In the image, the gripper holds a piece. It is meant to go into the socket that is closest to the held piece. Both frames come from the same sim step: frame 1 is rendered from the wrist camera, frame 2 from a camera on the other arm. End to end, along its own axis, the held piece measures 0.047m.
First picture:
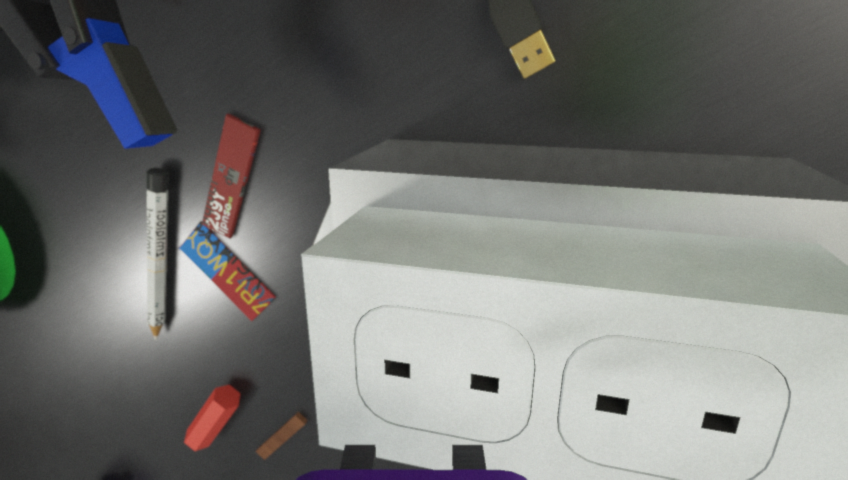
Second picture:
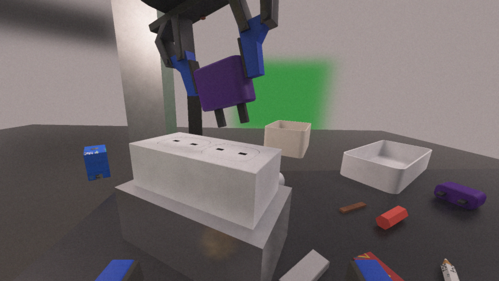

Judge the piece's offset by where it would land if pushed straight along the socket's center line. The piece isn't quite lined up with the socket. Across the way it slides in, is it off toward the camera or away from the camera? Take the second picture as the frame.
away
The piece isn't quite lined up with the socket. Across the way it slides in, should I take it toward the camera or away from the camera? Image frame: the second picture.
toward
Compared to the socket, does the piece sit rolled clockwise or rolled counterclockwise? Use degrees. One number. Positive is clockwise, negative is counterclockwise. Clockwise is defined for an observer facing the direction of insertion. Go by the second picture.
-0.2
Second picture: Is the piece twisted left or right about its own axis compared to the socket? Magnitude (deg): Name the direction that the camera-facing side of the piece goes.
Right, 0.2°
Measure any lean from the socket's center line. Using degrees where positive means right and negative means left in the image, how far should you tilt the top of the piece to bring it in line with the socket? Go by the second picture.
13.6°
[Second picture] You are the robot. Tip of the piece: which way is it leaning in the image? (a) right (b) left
a
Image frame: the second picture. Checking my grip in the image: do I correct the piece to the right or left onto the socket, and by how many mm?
Left, 1.6 mm
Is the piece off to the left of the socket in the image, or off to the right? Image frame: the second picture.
It's off to the right.
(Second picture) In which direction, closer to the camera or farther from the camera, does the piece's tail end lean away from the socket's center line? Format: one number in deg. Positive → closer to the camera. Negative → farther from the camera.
-6.9
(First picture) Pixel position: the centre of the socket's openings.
(439, 376)
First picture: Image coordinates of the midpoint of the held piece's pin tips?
(414, 450)
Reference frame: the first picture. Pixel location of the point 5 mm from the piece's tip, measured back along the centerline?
(413, 468)
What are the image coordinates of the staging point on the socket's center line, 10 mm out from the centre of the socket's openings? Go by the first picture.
(429, 402)
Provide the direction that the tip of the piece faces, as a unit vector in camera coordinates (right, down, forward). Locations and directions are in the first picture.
[0.00, -0.34, 0.94]
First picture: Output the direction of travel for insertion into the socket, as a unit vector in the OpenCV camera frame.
[0.26, -0.35, 0.90]
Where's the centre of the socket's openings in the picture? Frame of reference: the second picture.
(231, 151)
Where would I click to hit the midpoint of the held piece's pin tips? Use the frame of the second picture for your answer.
(233, 124)
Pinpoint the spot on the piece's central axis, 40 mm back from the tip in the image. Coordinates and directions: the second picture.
(222, 74)
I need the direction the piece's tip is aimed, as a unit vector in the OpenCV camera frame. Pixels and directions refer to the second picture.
[0.21, 0.97, 0.15]
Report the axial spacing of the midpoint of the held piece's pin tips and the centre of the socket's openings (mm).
22.0 mm
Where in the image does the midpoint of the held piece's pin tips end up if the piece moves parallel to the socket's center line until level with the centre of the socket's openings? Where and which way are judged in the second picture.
(232, 150)
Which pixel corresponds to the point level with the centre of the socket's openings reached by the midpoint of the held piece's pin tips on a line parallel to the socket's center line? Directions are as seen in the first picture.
(438, 385)
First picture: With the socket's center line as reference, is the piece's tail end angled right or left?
Right
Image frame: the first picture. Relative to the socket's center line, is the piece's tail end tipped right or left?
Right
